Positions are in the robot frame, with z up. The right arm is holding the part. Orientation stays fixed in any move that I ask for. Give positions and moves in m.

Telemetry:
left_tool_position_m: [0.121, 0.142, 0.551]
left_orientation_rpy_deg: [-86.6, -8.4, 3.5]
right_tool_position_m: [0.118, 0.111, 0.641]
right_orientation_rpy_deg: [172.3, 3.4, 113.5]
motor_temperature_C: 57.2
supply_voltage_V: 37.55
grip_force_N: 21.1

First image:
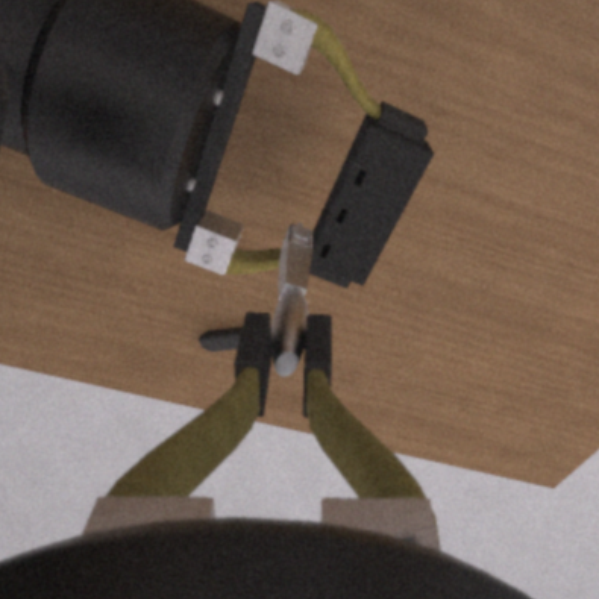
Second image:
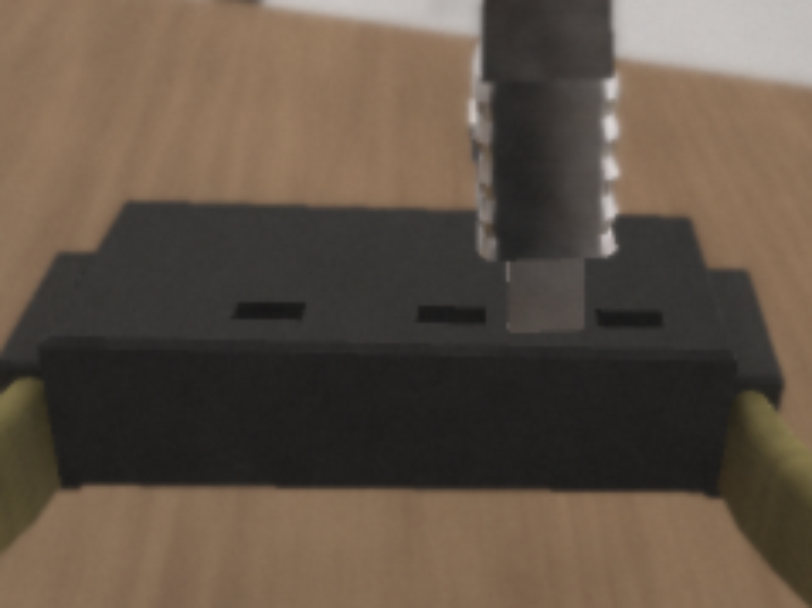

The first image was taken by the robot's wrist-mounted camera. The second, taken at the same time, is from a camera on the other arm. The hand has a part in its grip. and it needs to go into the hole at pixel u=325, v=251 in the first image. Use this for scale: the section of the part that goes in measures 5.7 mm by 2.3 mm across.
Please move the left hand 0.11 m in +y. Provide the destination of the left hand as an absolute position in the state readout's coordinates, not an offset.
[0.121, 0.252, 0.551]
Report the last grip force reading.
21.1 N
